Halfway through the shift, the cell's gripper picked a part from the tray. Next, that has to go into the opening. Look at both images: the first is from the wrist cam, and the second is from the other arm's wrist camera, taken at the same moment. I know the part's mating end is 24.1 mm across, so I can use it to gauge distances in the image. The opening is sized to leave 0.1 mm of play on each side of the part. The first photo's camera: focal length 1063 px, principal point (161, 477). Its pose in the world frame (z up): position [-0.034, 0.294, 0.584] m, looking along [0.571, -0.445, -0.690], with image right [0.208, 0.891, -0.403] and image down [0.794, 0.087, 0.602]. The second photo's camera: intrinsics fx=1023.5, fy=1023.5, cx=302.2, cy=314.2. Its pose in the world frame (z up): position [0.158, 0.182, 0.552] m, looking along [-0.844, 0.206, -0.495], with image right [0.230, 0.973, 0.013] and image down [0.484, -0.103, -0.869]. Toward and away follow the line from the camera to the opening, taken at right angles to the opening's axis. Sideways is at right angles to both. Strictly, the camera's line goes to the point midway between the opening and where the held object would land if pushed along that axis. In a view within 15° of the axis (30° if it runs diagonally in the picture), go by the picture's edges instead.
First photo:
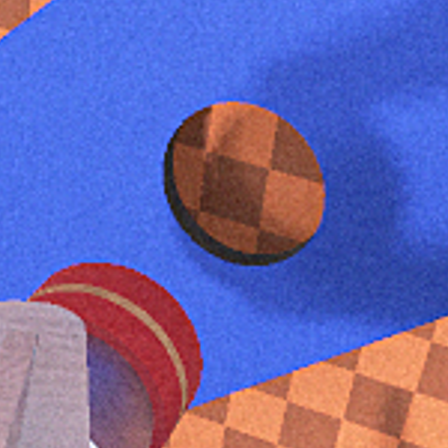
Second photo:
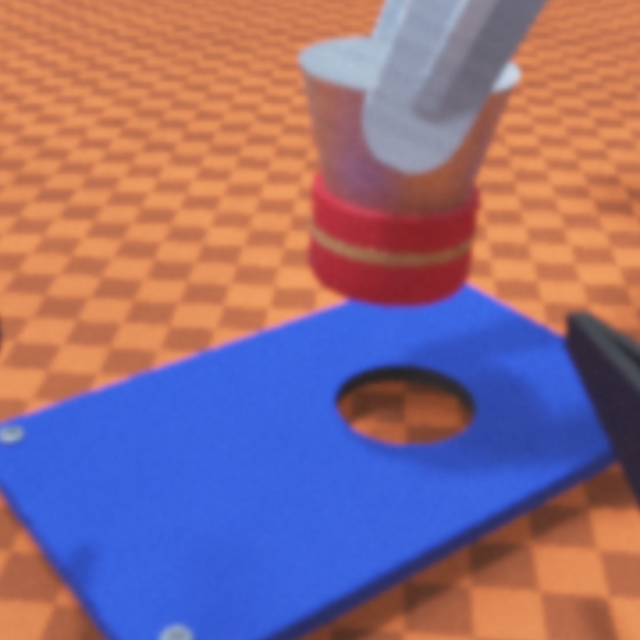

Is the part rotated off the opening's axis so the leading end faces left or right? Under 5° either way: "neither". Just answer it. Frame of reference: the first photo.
neither
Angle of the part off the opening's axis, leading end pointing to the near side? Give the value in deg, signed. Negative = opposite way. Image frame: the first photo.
-2.1
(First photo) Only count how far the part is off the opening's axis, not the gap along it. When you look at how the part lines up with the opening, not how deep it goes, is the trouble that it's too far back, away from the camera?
Yes
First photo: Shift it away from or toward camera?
Toward
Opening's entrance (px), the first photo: (241, 188)
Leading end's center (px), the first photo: (117, 343)
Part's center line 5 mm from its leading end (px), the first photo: (101, 363)
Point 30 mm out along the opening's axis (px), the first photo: (154, 290)
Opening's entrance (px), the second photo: (405, 402)
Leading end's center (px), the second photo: (387, 271)
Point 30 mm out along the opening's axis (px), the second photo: (416, 244)
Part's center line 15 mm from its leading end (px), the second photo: (397, 177)
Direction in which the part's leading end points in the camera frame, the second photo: [-0.05, 0.88, 0.48]
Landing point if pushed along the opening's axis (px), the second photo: (377, 433)
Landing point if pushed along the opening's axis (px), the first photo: (204, 239)
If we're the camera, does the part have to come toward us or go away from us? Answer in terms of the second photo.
away from us
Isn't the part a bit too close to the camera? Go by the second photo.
Yes
